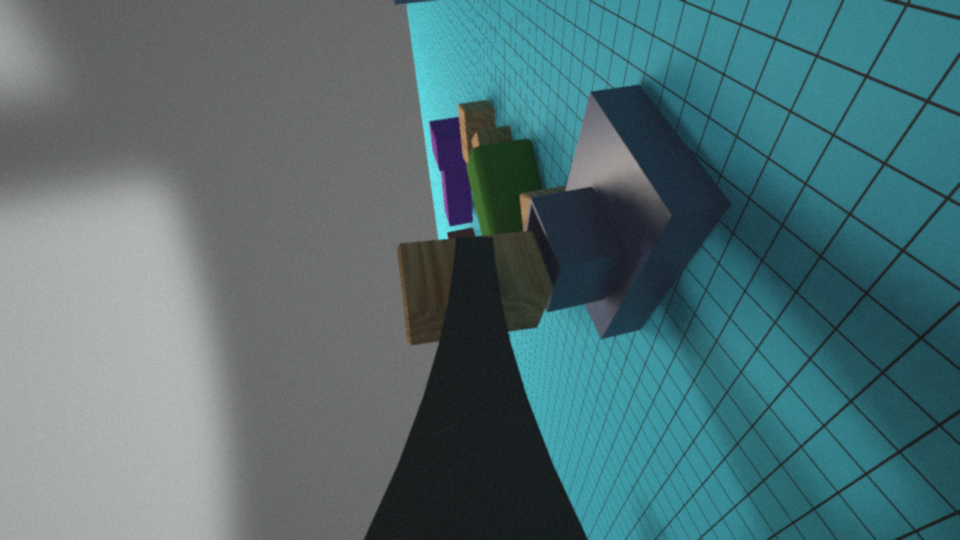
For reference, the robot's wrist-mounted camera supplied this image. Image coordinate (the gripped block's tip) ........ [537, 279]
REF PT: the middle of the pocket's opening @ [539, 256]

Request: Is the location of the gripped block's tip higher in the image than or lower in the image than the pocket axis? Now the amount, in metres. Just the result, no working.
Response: lower, 0.007 m

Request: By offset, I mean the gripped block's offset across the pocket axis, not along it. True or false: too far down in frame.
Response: True

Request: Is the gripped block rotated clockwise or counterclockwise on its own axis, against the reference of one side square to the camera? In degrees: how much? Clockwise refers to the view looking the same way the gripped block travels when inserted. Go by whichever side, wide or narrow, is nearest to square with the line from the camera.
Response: counterclockwise, 33°

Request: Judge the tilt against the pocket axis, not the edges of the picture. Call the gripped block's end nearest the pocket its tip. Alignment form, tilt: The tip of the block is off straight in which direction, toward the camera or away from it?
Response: The tip is off straight by 2° away from the camera.

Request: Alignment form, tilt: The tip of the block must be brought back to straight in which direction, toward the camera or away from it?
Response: The tip must be brought back 2° toward the camera.

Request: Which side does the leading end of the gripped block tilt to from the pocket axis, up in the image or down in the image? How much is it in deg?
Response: down, 5°

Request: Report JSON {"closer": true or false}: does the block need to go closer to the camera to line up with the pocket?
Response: {"closer": false}

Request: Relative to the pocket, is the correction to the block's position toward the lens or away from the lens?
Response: Away from the lens

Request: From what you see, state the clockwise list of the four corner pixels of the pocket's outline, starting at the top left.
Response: [531, 203], [558, 265], [546, 307], [523, 249]

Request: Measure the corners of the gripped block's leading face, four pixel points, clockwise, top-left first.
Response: [534, 235], [553, 288], [539, 323], [523, 272]

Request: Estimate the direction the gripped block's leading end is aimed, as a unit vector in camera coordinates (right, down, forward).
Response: [0.98, -0.11, 0.18]

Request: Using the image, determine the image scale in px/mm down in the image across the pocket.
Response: 3.3

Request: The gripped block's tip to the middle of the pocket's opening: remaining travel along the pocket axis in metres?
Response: 0.004 m

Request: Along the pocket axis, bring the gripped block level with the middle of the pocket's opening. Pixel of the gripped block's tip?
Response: [548, 277]

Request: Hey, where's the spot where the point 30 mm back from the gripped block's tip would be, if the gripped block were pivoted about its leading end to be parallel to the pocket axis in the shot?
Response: [436, 301]
